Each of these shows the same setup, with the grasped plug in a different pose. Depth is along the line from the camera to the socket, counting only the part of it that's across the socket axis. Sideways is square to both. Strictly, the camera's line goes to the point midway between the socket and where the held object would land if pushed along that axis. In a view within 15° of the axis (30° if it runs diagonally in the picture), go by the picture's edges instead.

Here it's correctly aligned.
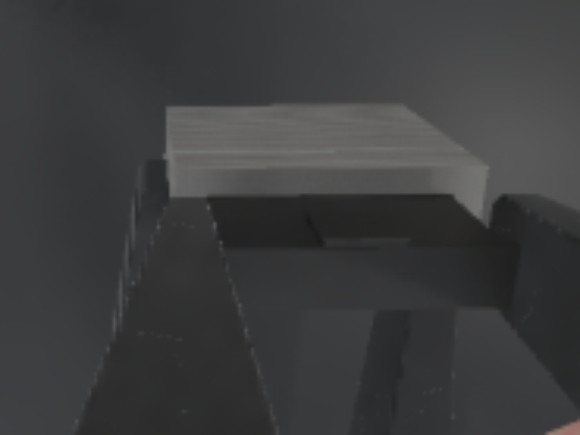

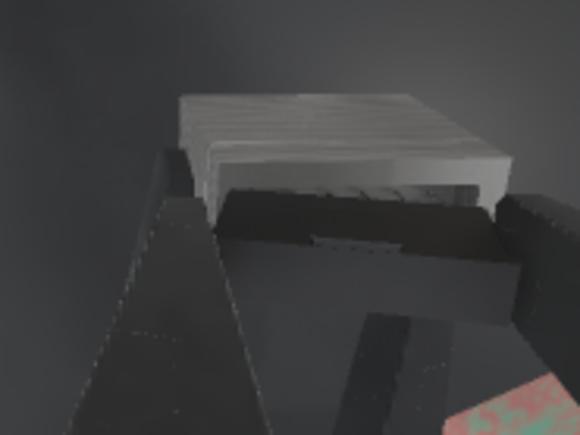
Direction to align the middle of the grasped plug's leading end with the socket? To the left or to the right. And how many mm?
Right, 4 mm
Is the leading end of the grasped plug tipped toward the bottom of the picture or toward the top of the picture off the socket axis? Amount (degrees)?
0°
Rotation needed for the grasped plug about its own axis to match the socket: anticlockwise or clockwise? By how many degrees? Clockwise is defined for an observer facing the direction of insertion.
Clockwise, 1°
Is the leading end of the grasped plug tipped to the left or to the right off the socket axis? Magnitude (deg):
Right, 19°
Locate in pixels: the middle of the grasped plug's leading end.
[351, 222]

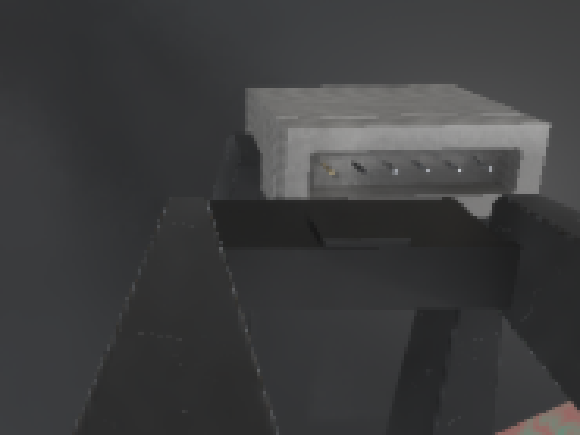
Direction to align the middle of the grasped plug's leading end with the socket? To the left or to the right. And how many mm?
Right, 22 mm
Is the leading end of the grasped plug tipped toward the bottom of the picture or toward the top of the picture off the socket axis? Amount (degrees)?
Up, 2°
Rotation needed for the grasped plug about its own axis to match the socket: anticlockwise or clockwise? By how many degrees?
0°
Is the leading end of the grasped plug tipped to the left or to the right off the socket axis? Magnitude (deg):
Right, 2°
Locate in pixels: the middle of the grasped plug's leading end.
[329, 223]

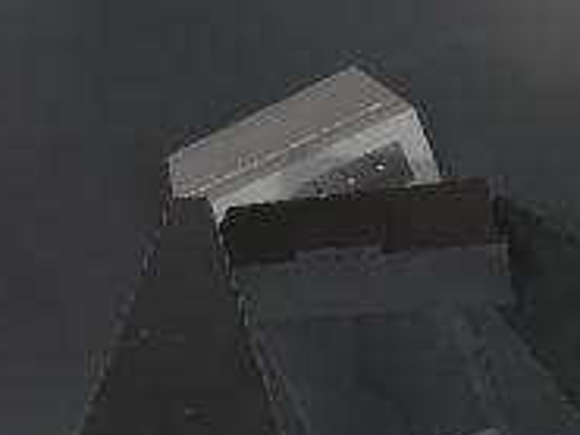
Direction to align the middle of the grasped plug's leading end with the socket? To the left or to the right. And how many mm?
0 mm
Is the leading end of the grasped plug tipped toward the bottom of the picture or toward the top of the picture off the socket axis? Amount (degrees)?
Up, 8°
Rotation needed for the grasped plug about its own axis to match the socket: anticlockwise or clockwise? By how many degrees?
Anticlockwise, 13°
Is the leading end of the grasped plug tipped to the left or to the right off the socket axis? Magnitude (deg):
Right, 16°
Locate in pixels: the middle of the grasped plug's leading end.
[352, 216]

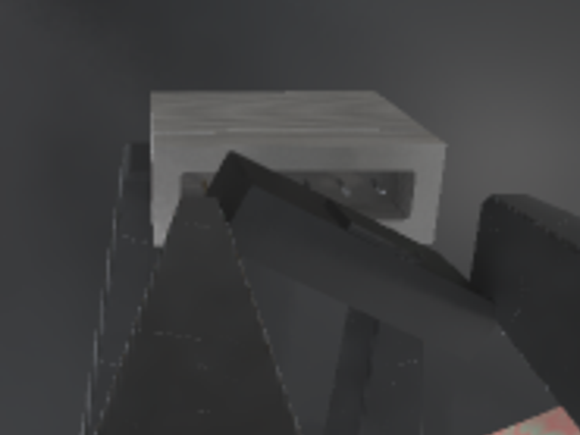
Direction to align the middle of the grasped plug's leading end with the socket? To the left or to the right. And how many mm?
Left, 1 mm
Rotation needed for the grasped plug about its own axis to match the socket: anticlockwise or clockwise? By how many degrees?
Anticlockwise, 28°
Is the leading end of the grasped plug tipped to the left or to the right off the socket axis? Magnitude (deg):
Left, 3°
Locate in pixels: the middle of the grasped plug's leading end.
[323, 225]

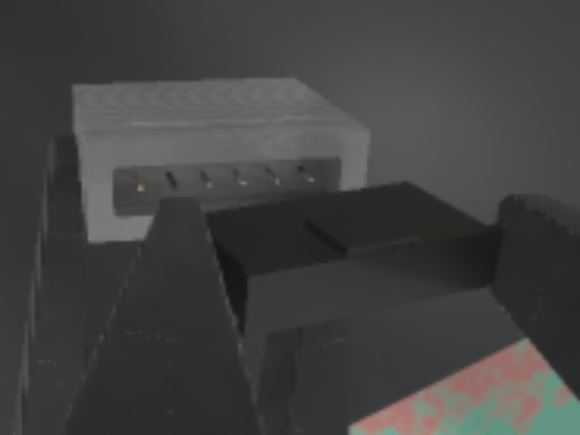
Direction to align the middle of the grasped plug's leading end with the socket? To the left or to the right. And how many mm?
Left, 8 mm
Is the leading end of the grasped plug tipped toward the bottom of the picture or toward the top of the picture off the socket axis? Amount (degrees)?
Up, 2°
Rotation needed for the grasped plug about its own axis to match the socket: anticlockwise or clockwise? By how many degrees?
0°
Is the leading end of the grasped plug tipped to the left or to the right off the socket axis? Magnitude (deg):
Left, 13°
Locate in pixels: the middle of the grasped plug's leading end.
[301, 221]

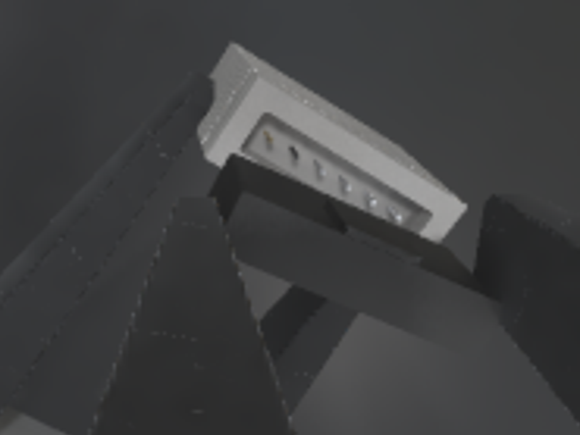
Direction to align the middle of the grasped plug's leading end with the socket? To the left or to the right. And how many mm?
Right, 8 mm
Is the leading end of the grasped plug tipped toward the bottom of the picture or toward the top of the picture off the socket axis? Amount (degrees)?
0°
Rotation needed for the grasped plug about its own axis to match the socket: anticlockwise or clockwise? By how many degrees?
Clockwise, 7°
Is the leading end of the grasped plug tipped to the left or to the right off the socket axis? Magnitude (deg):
0°
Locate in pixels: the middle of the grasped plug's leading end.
[329, 223]

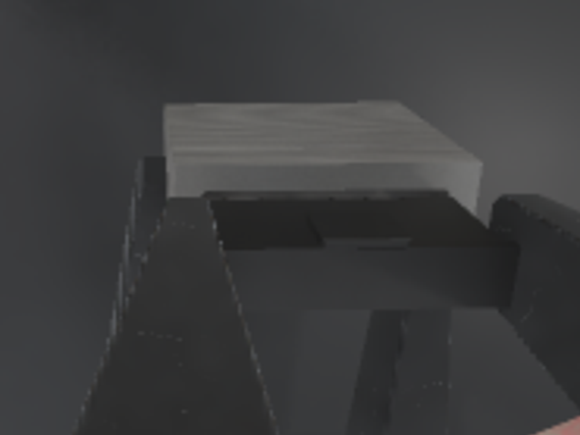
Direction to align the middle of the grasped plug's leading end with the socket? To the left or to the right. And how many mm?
0 mm
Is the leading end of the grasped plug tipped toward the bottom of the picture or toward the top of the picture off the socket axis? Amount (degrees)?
0°
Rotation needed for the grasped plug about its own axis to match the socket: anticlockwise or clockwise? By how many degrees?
0°
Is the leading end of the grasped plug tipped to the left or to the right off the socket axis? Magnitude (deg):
0°
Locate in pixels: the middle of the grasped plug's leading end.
[328, 223]
